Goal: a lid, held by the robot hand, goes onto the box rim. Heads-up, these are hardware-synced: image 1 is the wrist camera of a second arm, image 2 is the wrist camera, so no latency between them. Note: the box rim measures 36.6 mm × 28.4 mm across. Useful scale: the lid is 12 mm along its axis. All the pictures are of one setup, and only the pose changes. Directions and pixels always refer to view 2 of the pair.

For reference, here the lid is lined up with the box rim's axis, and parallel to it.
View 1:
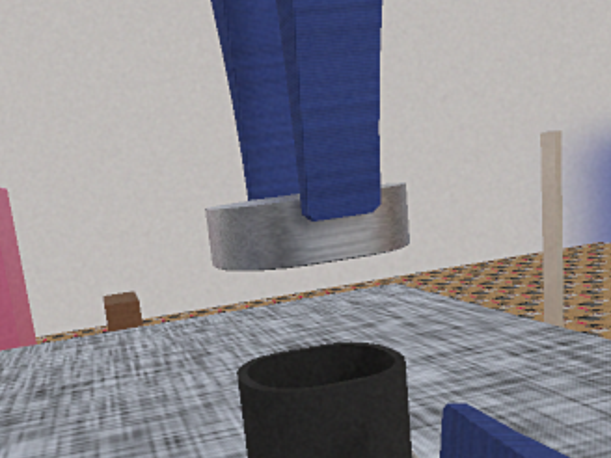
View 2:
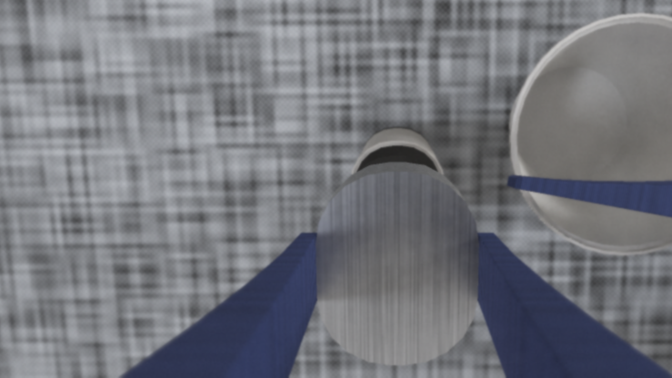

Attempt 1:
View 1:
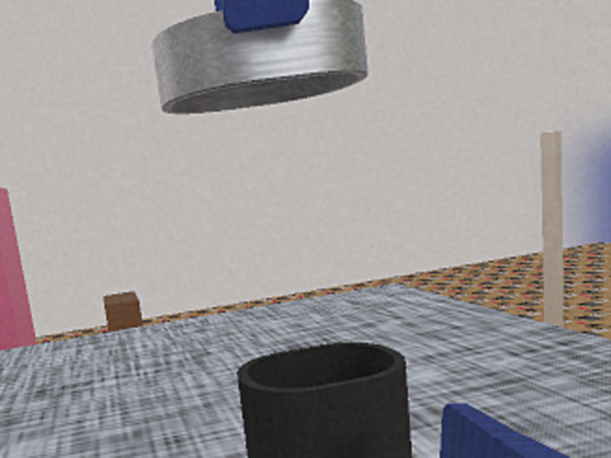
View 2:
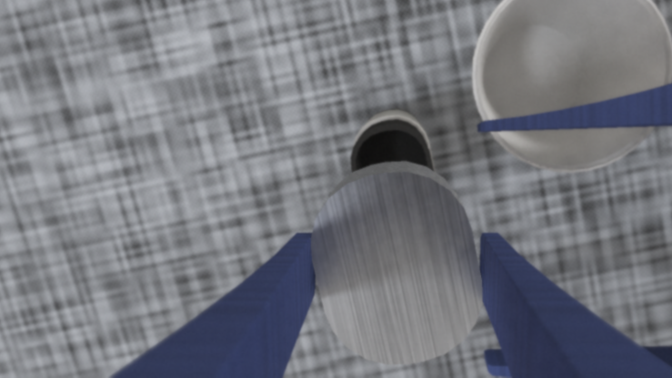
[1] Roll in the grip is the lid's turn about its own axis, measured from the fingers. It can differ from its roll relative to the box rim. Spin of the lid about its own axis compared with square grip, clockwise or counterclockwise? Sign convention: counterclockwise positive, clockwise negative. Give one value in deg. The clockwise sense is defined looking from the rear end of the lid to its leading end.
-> 11.6
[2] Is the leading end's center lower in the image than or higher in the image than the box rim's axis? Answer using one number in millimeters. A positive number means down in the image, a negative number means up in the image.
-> 6.2
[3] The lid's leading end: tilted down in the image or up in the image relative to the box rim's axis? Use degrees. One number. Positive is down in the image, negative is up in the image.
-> -0.9

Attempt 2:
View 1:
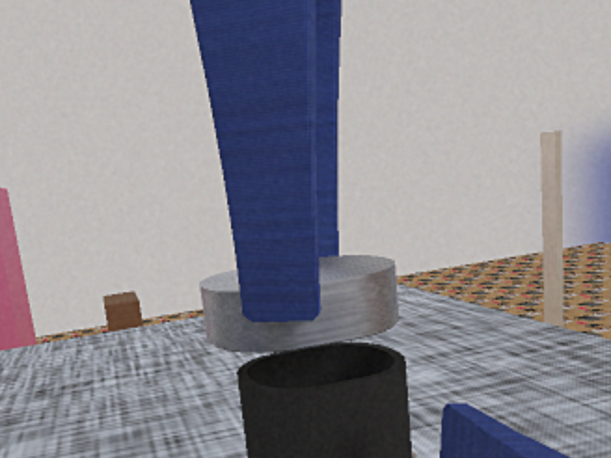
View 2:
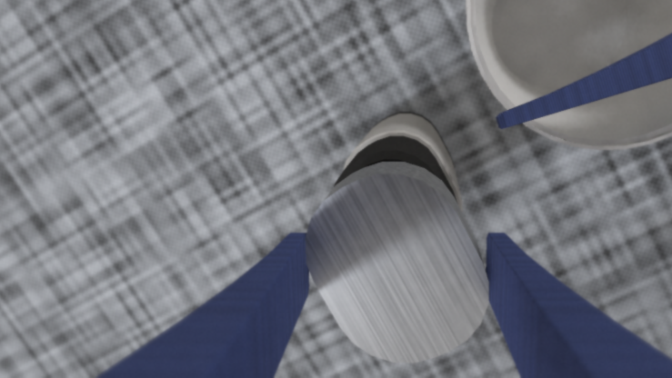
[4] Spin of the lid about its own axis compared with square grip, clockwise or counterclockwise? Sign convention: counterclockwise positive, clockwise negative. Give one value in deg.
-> 27.7
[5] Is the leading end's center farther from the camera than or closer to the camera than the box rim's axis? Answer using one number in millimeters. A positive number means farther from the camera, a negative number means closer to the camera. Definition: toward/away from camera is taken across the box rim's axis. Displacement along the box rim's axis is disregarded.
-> 2.8
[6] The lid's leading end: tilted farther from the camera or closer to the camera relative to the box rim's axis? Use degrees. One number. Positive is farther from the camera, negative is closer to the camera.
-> 0.0

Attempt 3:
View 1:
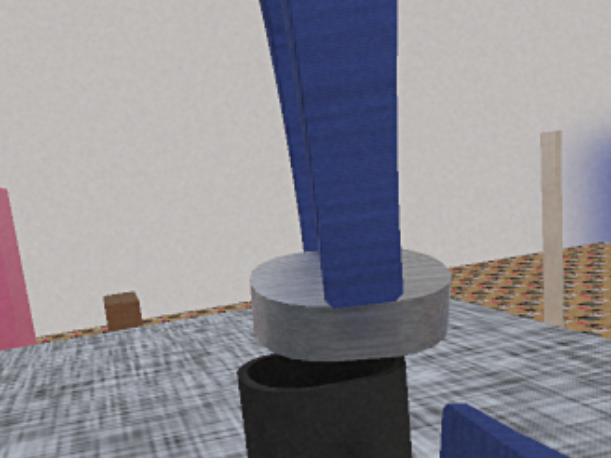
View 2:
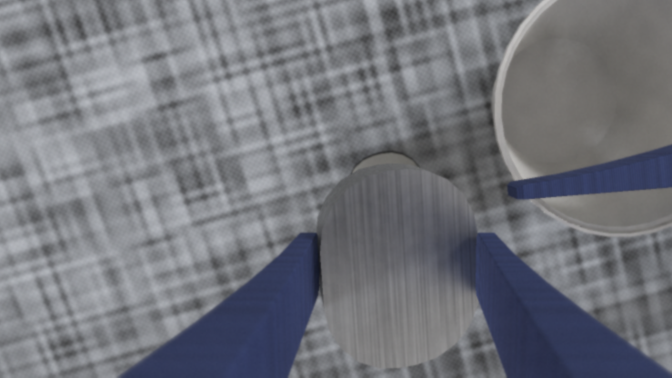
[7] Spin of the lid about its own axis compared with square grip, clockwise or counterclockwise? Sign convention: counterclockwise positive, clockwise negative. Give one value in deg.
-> 3.3
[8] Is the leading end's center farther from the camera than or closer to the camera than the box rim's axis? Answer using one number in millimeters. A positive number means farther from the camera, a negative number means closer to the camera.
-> -7.2
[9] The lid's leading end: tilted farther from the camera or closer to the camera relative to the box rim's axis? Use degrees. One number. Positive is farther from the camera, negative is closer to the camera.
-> 1.7
